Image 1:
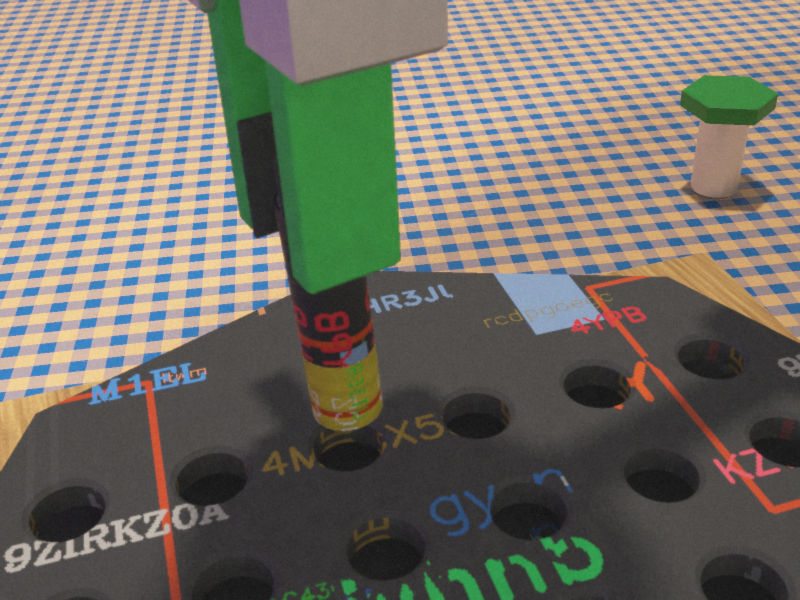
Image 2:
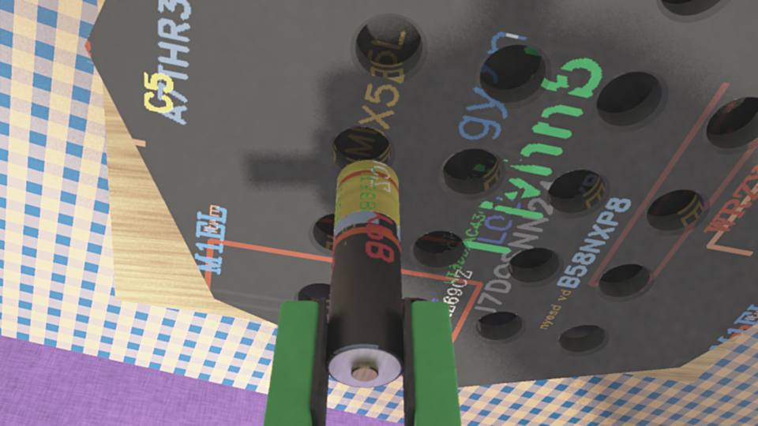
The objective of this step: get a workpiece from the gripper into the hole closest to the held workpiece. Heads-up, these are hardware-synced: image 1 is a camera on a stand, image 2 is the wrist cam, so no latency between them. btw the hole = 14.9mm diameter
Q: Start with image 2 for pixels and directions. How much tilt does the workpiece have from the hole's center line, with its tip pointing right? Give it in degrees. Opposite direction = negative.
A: 0
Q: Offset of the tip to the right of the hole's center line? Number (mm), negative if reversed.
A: 1.8
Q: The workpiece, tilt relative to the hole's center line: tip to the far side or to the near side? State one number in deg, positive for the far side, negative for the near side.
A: -3
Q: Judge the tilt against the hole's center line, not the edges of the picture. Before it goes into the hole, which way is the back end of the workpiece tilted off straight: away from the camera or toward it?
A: The back end is tilted 3° away from the camera.
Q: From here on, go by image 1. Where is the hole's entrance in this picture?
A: [347, 442]
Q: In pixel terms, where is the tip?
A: [347, 407]
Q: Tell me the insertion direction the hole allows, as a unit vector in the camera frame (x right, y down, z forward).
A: [0.04, 0.82, 0.58]
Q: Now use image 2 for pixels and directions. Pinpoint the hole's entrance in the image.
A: [361, 154]
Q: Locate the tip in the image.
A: [367, 182]
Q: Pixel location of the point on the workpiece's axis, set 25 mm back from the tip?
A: [366, 263]
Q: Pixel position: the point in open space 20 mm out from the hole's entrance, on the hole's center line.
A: [359, 207]
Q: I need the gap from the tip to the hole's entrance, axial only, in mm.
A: 11.2
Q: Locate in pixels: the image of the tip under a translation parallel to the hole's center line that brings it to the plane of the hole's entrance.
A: [368, 153]
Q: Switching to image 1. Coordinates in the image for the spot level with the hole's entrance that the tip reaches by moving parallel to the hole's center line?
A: [351, 447]
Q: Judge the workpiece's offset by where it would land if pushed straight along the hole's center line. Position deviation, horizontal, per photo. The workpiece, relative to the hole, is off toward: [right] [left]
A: Right
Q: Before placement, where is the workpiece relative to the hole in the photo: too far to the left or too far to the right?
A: It's too far to the right.
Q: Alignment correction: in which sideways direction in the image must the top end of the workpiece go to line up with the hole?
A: Right
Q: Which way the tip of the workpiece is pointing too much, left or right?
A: It points too much to the right.
